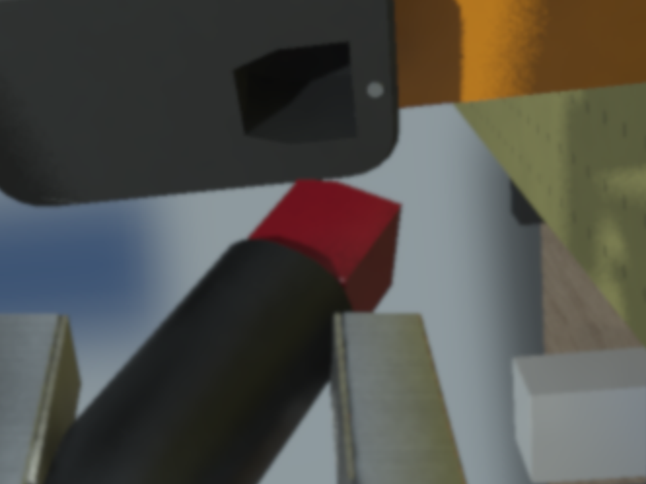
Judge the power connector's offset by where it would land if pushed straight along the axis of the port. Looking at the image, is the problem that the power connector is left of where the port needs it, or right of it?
It's right of it.
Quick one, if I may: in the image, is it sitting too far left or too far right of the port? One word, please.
right
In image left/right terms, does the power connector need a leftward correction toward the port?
Yes
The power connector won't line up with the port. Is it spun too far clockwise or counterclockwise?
It's spun 8° too far clockwise.
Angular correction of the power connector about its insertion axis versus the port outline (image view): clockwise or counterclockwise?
counterclockwise
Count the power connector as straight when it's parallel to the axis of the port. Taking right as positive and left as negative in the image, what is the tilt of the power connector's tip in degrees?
30°
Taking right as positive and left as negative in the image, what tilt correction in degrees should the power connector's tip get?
-30°
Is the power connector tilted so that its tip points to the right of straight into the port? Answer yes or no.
yes
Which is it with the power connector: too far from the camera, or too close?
Too far from the camera, 13.4 mm.
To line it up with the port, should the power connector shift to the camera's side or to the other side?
the camera's side
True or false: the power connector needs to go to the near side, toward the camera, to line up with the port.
True
